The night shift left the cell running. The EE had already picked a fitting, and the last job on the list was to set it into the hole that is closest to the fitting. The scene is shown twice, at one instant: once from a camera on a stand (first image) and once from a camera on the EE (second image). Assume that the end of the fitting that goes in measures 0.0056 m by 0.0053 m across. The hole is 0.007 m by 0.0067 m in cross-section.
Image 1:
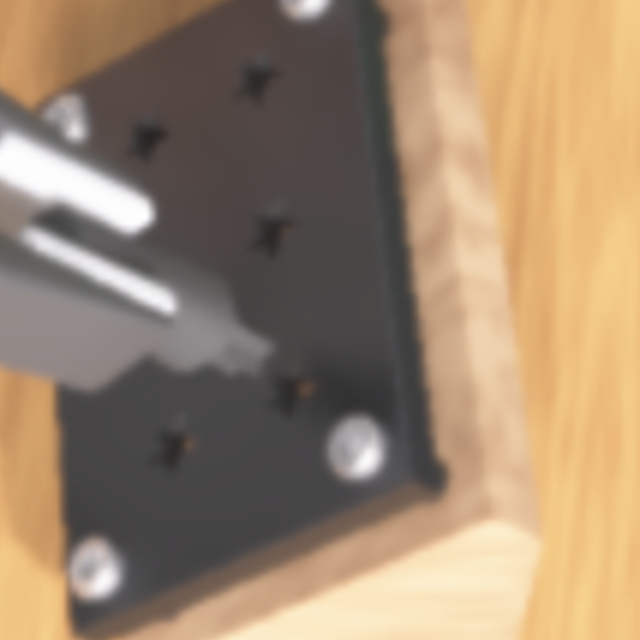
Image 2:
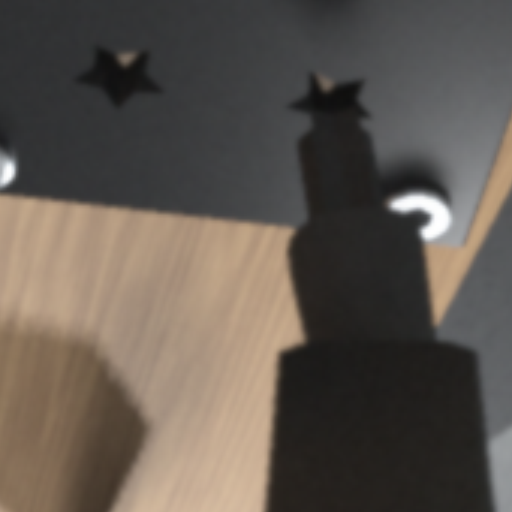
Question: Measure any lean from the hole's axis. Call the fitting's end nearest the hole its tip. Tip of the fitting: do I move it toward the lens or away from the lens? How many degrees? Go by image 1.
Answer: Toward the lens, 9°
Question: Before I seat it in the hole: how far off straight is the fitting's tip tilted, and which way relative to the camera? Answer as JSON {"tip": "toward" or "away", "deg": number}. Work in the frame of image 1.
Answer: {"tip": "away", "deg": 9}
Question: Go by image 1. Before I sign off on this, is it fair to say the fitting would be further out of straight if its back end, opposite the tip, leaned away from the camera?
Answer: No
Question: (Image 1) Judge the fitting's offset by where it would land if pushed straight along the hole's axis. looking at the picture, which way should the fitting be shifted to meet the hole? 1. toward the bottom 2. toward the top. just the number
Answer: 1
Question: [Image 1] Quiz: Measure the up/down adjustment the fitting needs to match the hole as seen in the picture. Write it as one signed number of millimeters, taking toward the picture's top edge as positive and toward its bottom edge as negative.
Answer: -2 mm
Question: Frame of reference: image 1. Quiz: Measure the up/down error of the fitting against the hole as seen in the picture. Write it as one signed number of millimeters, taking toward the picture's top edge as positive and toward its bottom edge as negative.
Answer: +2 mm
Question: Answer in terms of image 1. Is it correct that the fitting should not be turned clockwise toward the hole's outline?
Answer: No
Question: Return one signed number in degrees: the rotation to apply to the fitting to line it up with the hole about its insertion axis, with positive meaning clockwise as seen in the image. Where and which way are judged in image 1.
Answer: 10
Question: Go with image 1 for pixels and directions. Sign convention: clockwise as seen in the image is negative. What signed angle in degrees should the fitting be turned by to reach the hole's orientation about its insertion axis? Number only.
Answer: -10
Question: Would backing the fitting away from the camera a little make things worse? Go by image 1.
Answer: Yes
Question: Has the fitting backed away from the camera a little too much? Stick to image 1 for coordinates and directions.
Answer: Yes
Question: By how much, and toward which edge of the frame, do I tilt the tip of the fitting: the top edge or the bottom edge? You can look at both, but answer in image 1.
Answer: 3° toward the top edge
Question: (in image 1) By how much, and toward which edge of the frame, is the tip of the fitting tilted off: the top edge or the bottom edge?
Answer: 3° toward the bottom edge
